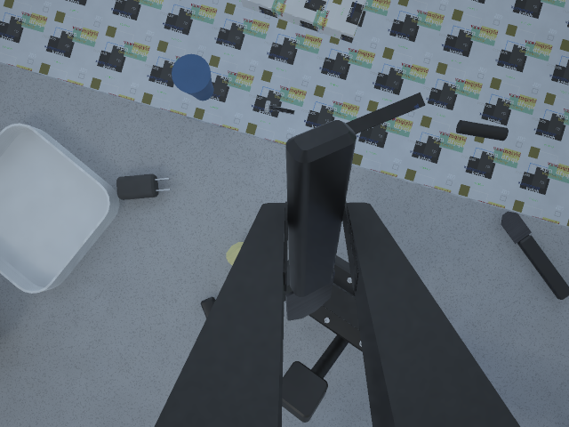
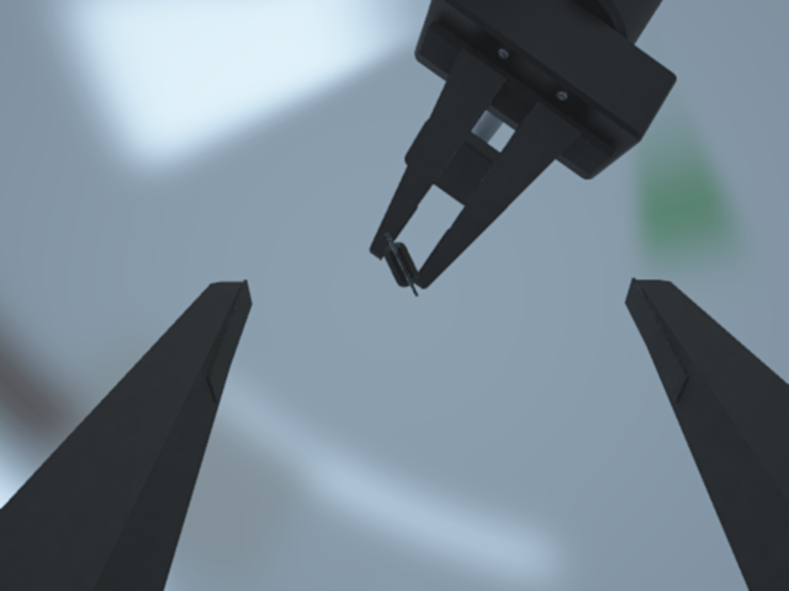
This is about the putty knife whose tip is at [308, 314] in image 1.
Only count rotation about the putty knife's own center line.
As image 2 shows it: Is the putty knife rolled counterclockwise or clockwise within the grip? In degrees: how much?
Clockwise, 29°

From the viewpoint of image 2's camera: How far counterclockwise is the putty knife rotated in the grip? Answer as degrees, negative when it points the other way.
-29

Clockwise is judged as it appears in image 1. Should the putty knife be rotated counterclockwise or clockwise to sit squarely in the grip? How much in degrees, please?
Clockwise, 29°

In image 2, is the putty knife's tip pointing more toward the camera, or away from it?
Toward

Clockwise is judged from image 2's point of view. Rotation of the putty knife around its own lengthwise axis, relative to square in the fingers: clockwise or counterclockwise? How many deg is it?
Clockwise, 29°
